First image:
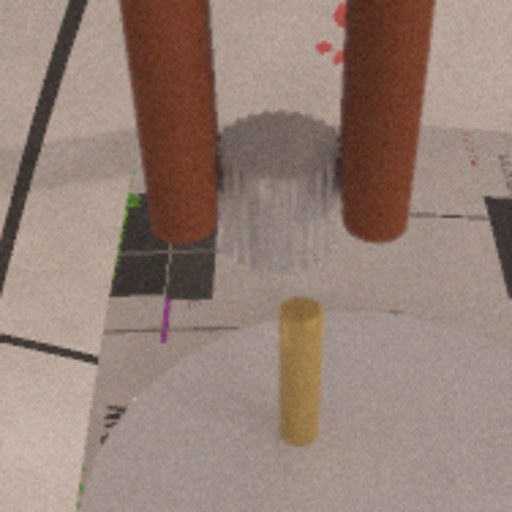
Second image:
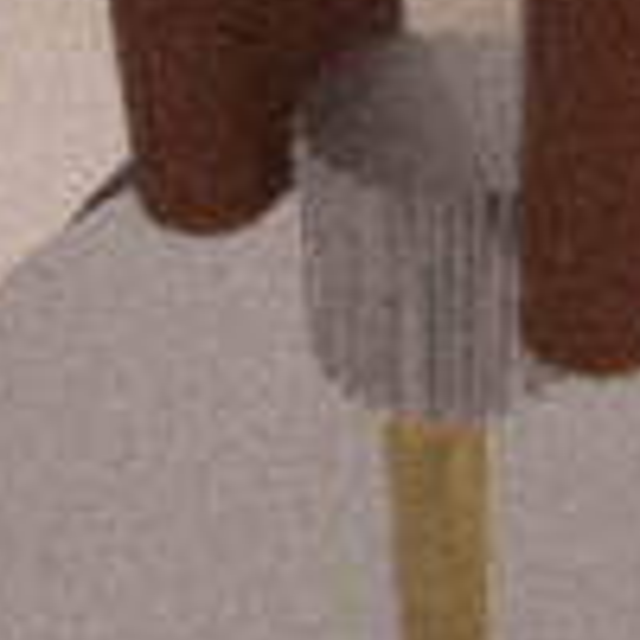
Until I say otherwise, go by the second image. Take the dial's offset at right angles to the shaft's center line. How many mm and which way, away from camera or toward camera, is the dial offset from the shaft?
3.6 mm toward the camera.
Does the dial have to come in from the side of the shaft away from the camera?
No
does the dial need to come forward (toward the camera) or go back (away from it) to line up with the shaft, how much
back, 3.6 mm
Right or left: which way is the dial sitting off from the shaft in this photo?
right
